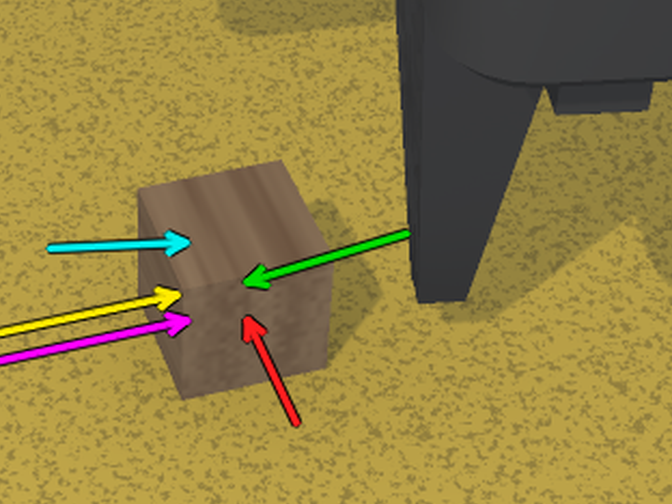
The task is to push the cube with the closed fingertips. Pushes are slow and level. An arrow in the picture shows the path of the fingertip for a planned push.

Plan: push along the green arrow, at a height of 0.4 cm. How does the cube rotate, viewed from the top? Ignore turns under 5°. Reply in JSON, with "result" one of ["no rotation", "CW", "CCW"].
{"result": "CCW"}
